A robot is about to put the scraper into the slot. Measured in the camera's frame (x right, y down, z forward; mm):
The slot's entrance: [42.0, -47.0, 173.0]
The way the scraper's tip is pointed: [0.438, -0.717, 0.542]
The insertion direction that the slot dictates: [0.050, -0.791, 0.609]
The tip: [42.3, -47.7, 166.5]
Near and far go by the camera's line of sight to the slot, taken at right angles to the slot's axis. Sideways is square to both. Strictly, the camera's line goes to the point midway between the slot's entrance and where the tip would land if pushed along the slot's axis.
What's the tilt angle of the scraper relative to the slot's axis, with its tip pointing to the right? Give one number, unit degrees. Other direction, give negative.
+22

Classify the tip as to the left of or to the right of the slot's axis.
right

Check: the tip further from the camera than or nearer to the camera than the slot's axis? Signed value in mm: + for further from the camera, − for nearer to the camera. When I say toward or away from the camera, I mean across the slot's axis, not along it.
-5.2
